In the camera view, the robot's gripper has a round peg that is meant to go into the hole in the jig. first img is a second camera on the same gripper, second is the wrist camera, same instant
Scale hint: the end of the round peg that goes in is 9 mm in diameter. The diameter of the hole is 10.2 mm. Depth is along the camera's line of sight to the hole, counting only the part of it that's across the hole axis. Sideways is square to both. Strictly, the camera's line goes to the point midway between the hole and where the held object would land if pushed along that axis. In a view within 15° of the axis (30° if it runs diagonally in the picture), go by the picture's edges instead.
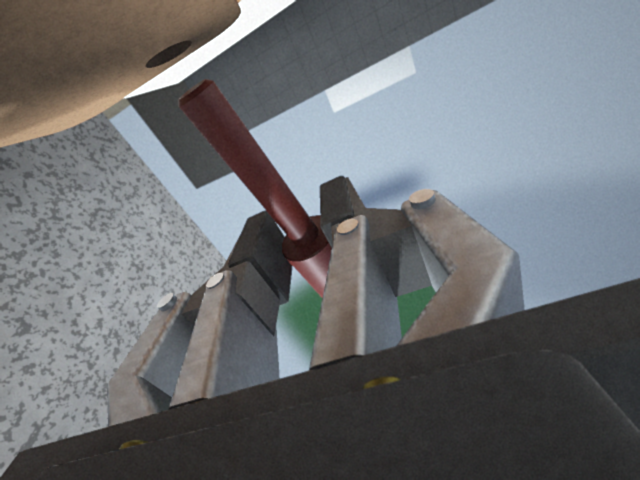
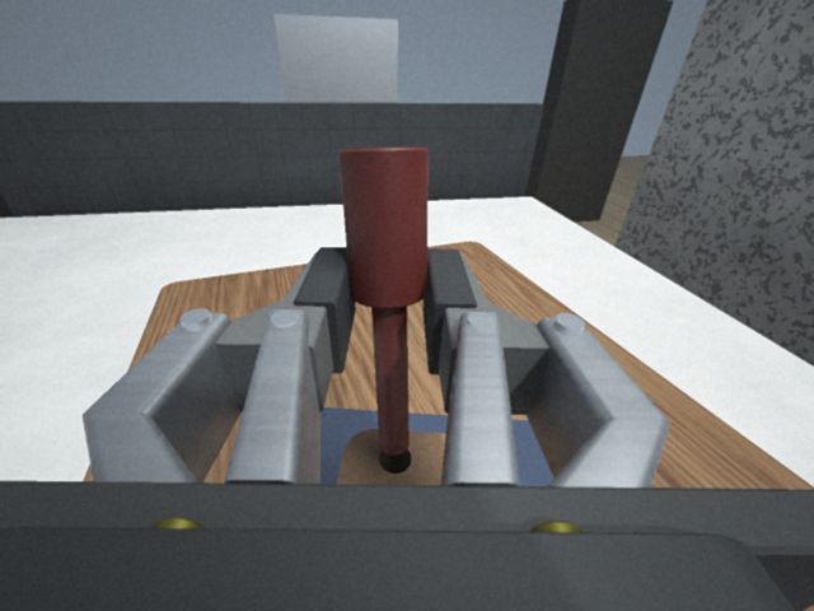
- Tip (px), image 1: (192, 89)
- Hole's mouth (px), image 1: (169, 54)
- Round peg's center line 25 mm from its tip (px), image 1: (263, 180)
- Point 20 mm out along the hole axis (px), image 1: (229, 148)
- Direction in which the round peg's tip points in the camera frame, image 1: [-0.47, -0.62, -0.63]
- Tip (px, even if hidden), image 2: (394, 446)
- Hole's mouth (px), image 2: (395, 458)
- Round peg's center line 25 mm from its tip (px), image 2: (391, 375)
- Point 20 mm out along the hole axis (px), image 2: (395, 415)
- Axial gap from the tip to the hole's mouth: 6.7 mm
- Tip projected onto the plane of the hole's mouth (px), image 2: (394, 459)
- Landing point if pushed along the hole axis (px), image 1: (169, 53)
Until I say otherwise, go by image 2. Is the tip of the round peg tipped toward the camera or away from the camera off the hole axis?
Toward
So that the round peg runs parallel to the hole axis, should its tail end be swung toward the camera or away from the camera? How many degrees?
11° toward
